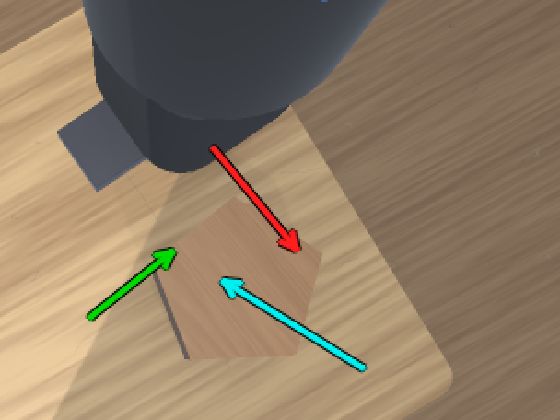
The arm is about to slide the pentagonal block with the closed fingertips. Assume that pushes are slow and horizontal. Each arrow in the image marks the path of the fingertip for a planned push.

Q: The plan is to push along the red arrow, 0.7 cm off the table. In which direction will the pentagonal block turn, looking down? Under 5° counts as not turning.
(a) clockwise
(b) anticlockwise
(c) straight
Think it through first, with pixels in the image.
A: The push goes from (213, 148) to (296, 248).
In the image, it goes mostly down.
The center of mass is at (234, 287).
The push's line passes right of the center of mass.
Pushing down, right of the center of mass, turns it clockwise.
Answer: a
